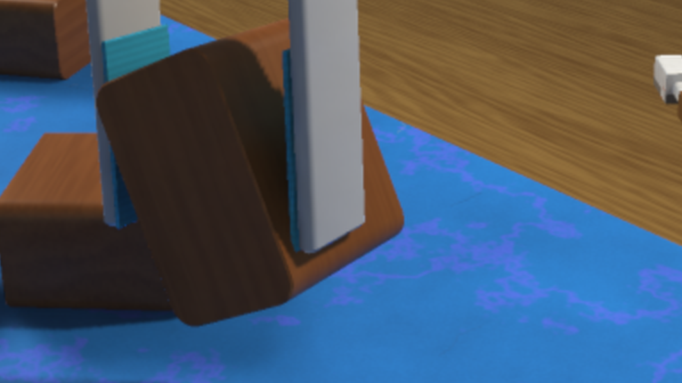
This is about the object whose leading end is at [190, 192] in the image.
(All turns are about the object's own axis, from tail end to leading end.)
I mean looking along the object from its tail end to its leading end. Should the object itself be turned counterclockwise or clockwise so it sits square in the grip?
Counterclockwise
